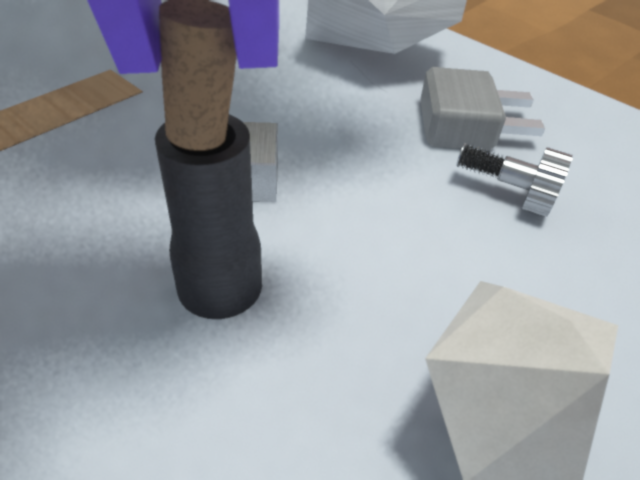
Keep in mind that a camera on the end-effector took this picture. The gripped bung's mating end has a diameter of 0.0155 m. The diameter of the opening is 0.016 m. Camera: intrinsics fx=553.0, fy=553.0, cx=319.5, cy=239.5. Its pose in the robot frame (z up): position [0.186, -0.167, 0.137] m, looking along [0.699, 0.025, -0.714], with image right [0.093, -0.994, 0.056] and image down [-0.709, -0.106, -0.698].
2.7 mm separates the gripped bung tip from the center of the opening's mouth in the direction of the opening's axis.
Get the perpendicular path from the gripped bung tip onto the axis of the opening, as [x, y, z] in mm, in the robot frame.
[3.2, -0.6, 0.0]

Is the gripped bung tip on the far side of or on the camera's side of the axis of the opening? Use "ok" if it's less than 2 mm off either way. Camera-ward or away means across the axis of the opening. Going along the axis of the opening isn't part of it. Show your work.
Tip at (195, 134), opening at (202, 136)
Gap along the axis ≈ 2.7 mm
Pushed straight in, it lands at (197, 143)
Its miss has a component of 6.9 px towards the camera
Scale that way ≈ 2.44 px/mm
Offset = 6.9 / 2.44 = 2.8 mm
=> camera's side

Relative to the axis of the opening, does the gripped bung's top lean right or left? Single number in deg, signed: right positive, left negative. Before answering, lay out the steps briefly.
Tip at (195, 134)
20 mm back along its center line: (199, 52)
If it were straight, that would be at (185, 55)
The difference has a component of 13.4 px right
At about 4.81 px/mm, that's 13.4 / 4.81 = 2.8 mm
Its top leans asin(2.8 / 20) = 8° that way, so its tip points left
=> 8

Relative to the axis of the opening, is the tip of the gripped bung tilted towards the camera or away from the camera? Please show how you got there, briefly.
Tip at (195, 134)
20 mm back along its center line: (199, 52)
If it were straight, that would be at (185, 55)
The difference has a component of 2.8 px away from the camera
At about 2.28 px/mm, that's 2.8 / 2.28 = 1.2 mm
Its top leans asin(1.2 / 20) = 3° that way, so its tip points towards the camera
=> towards

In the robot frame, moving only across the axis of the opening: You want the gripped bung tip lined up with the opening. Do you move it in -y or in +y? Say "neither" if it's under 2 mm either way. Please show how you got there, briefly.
Move right ≈ 1.6 mm, along [0.31, -0.95, 0.00]
Move away from the camera ≈ 2.8 mm, along [0.95, 0.31, 0.00]
y: 1.6 × -0.95 + 2.8 × 0.31 = -0.7 mm
=> neither

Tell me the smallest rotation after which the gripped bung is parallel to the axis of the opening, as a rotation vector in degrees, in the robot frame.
[-7, -6, 0]

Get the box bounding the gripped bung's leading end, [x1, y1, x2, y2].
[165, 119, 224, 150]

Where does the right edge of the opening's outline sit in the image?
(235, 133)

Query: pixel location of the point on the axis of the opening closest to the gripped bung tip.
(201, 126)
